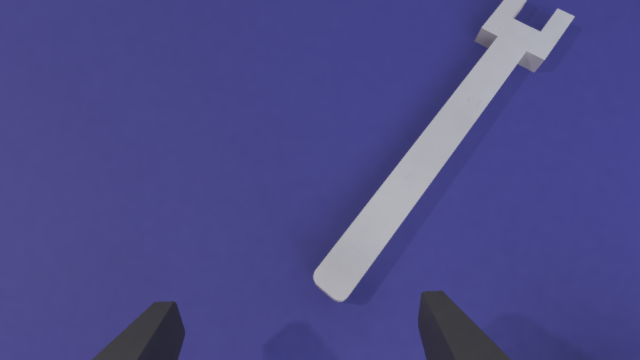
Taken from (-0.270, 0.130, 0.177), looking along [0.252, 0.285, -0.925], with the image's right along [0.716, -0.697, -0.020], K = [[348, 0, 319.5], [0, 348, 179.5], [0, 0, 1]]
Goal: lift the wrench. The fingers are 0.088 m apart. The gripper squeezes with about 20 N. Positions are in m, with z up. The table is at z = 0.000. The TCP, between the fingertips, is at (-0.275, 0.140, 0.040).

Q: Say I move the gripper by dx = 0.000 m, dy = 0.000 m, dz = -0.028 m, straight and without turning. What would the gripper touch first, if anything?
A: Nothing

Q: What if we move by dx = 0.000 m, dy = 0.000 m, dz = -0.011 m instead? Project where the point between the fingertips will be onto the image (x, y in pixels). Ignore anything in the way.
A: (301, 313)

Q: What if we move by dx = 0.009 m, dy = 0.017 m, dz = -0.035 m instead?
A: (294, 273)
